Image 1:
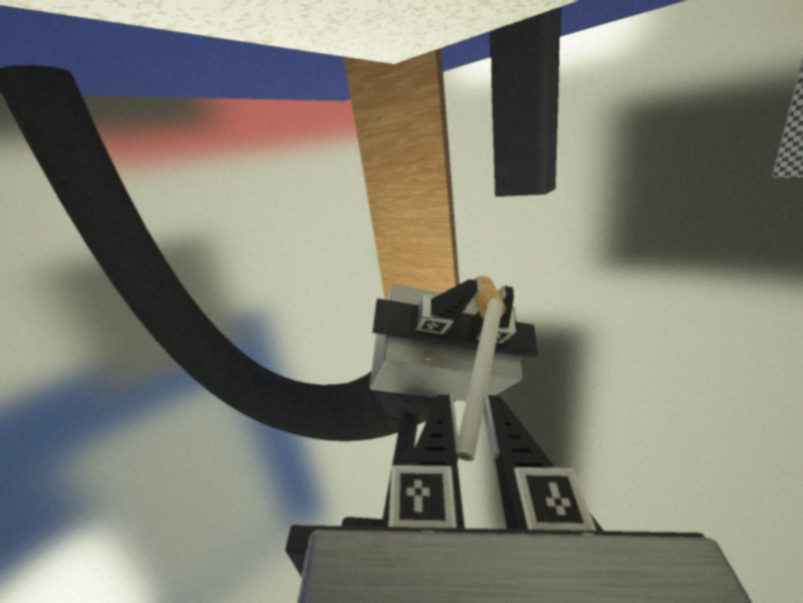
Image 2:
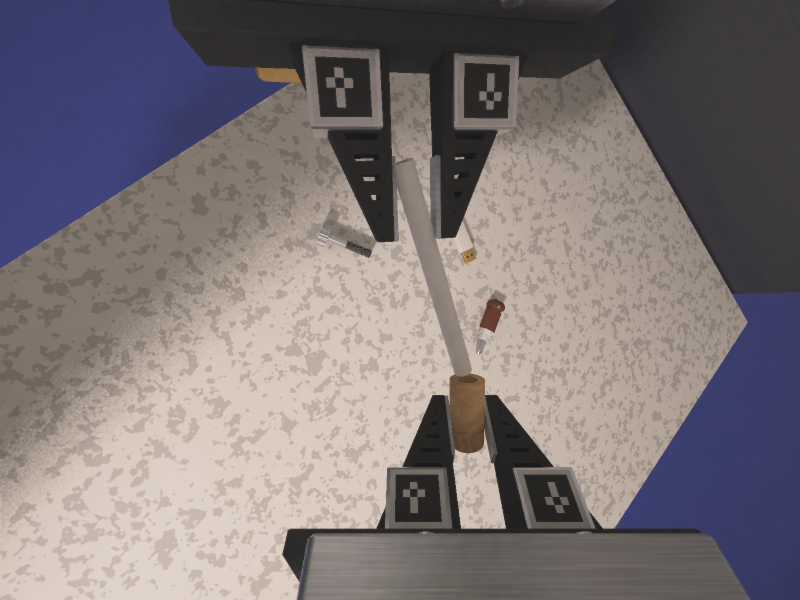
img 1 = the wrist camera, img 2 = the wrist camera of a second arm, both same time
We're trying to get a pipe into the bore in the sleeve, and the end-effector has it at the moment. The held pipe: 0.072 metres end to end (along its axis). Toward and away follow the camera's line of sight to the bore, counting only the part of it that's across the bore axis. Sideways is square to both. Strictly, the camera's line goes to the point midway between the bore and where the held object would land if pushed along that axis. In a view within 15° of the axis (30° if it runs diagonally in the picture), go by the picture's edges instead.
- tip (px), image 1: (495, 304)
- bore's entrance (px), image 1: (492, 309)
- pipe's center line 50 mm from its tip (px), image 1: (476, 398)
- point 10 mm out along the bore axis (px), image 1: (498, 322)
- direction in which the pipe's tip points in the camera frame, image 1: [0.31, -0.67, 0.67]
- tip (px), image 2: (462, 370)
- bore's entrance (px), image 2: (467, 379)
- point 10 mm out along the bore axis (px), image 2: (467, 351)
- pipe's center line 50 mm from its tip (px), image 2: (424, 237)
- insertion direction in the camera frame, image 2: [0.02, 0.99, 0.15]
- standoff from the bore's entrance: 2 mm
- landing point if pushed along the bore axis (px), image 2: (462, 375)
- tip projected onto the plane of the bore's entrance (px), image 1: (494, 302)
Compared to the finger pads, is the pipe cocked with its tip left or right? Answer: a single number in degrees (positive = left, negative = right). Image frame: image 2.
-17
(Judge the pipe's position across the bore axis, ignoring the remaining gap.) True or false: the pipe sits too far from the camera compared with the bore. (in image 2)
True
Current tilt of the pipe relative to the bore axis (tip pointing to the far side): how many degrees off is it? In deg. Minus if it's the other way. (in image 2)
20
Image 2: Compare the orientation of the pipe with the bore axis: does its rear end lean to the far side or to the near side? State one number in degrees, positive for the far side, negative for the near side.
-20
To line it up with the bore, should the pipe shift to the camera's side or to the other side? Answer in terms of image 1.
the other side
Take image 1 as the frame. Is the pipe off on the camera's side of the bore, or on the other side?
the camera's side
